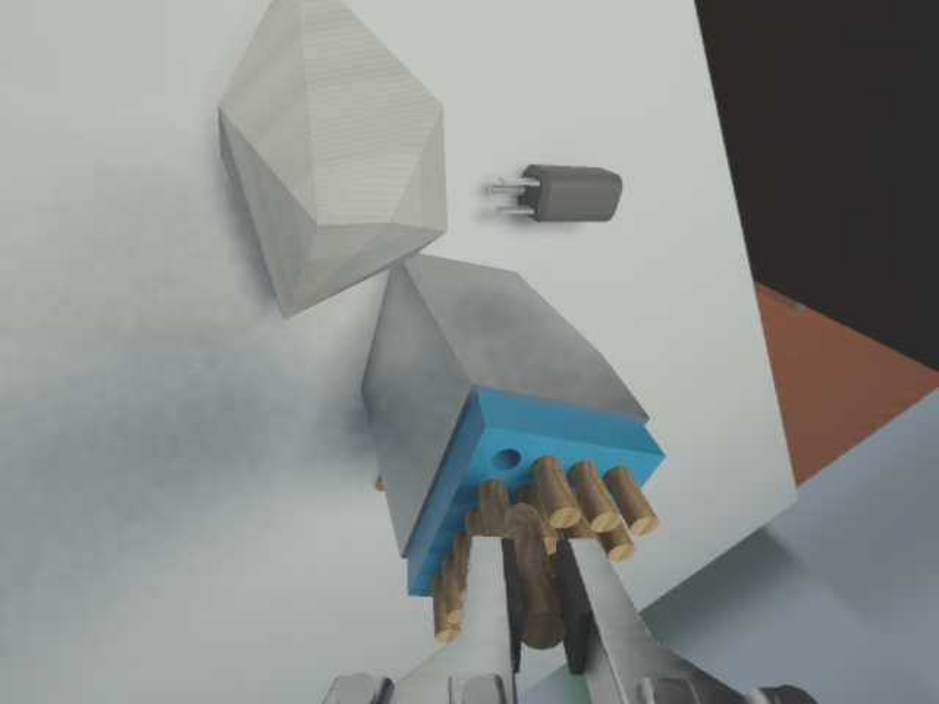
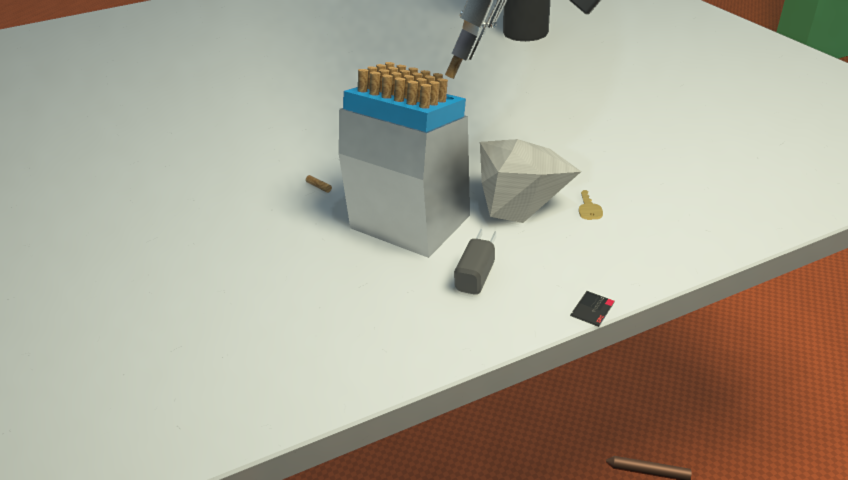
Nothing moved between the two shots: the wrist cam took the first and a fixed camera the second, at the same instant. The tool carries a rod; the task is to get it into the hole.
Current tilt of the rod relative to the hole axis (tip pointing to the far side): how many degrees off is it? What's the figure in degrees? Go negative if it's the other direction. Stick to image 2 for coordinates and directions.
-4.2
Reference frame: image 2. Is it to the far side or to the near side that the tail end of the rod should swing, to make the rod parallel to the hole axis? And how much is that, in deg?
near side, 4.2 degrees
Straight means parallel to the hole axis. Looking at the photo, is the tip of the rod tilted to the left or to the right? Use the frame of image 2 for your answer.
To the left.
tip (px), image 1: [521, 518]
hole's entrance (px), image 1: [506, 459]
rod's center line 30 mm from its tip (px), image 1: [541, 627]
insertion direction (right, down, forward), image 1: [-0.13, -0.52, 0.84]
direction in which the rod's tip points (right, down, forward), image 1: [0.01, -0.23, 0.97]
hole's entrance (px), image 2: [448, 98]
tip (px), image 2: [449, 76]
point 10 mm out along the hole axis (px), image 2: [449, 86]
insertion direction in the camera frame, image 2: [-0.07, 0.89, 0.46]
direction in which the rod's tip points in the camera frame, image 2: [-0.41, 0.83, 0.37]
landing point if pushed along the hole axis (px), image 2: [447, 97]
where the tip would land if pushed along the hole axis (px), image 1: [506, 462]
